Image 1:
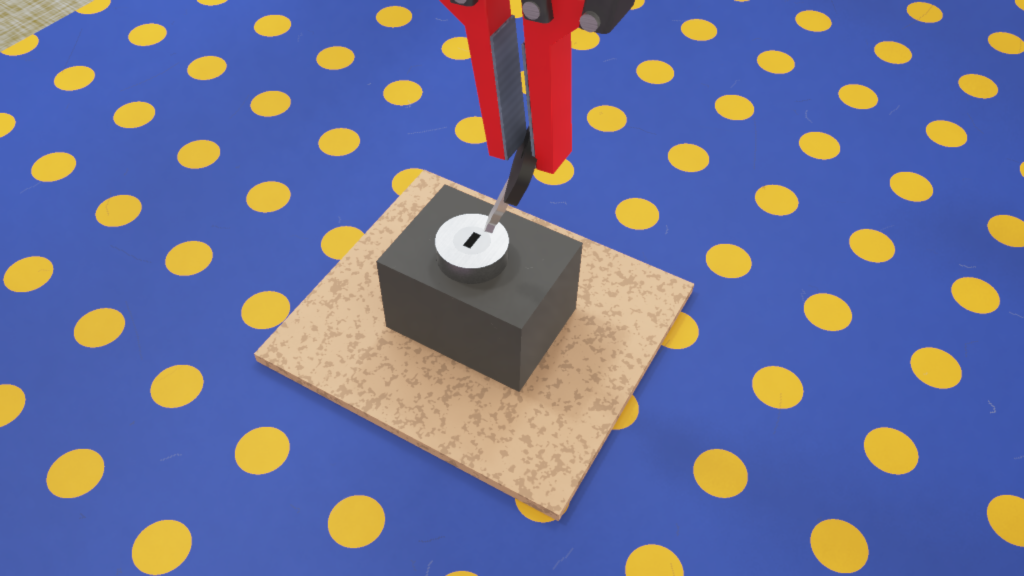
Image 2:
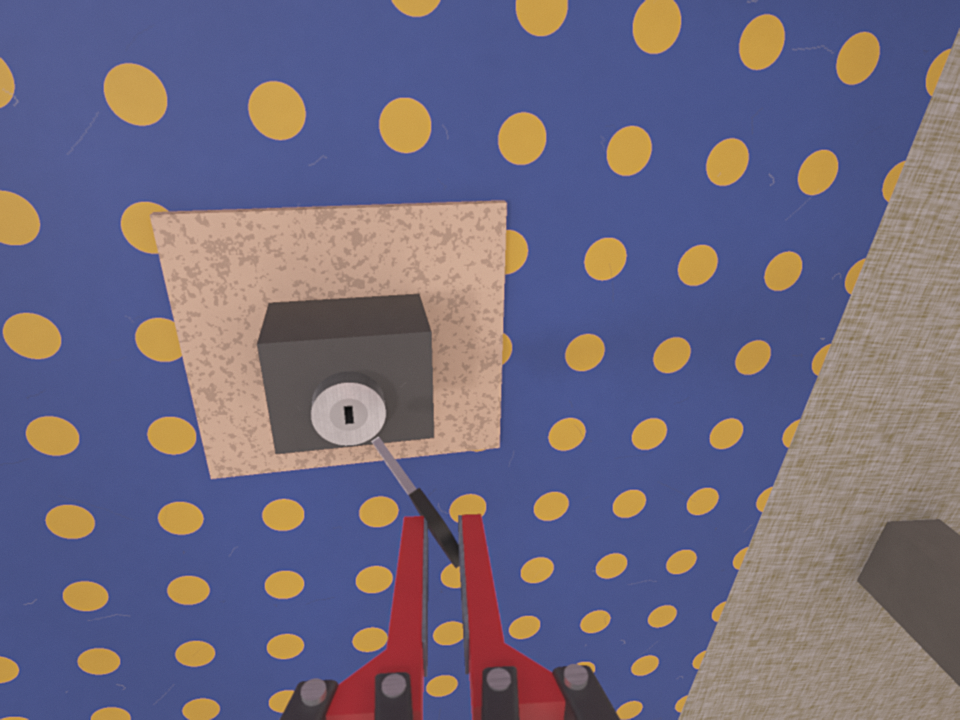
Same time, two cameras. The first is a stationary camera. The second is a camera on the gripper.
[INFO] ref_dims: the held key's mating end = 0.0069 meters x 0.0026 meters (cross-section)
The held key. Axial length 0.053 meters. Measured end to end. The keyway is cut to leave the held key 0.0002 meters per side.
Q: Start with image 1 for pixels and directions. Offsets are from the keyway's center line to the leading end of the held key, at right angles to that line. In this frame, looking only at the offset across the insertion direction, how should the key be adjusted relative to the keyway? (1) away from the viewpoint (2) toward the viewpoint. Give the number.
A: 1
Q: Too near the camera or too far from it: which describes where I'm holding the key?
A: Too near the camera.
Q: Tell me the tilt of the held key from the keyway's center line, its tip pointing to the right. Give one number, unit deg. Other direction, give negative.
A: -14
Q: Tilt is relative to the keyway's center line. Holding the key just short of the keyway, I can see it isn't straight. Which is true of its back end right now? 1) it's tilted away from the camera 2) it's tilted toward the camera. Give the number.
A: 2
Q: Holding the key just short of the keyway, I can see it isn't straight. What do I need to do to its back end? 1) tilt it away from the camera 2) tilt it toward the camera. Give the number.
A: 1
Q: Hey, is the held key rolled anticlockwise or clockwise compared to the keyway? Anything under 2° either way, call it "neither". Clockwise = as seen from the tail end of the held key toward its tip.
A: anticlockwise
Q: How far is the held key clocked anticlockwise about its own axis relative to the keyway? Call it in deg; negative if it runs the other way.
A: 20
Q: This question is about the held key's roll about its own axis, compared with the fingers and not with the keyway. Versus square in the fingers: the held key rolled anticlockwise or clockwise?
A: anticlockwise
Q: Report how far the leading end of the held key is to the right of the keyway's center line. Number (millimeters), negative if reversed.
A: 5.4
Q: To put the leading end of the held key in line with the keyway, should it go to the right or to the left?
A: left
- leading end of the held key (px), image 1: [487, 229]
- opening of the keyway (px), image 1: [472, 240]
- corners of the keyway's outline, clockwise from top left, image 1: [473, 231], [481, 235], [470, 249], [462, 245]
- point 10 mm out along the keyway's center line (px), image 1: [471, 220]
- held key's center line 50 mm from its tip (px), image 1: [531, 150]
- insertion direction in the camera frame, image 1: [-0.02, 0.64, 0.77]
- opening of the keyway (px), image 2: [348, 414]
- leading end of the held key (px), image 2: [376, 441]
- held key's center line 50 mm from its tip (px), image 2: [450, 546]
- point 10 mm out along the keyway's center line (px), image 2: [349, 430]
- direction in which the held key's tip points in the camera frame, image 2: [-0.52, -0.48, 0.71]
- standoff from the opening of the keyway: 12.8 mm
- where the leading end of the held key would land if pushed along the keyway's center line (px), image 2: [374, 420]
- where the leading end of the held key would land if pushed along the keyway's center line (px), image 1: [488, 255]
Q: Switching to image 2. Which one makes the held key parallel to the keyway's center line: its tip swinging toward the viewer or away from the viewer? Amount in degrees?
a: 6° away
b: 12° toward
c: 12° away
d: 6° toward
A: a
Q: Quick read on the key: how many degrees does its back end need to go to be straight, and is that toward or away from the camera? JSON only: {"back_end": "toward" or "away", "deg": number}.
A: {"back_end": "toward", "deg": 6}
